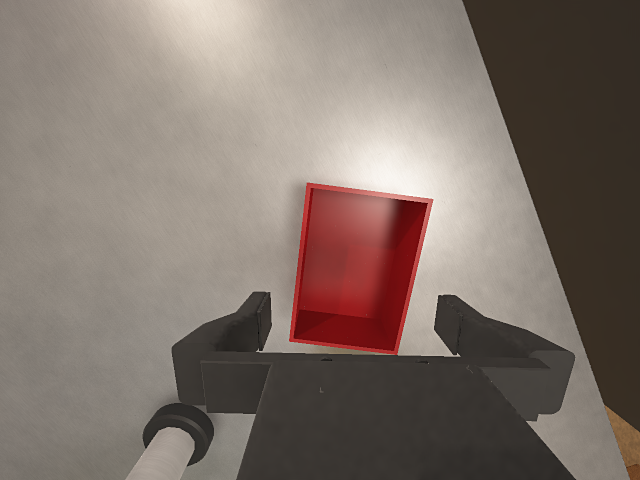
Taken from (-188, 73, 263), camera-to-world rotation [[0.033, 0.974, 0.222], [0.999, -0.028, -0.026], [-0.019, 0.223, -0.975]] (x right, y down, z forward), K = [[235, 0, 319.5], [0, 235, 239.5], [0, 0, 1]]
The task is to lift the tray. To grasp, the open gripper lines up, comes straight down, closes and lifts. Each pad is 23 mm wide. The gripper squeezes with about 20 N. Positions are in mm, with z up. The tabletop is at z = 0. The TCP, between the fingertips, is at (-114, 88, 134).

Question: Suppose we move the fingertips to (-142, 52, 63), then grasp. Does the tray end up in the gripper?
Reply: No
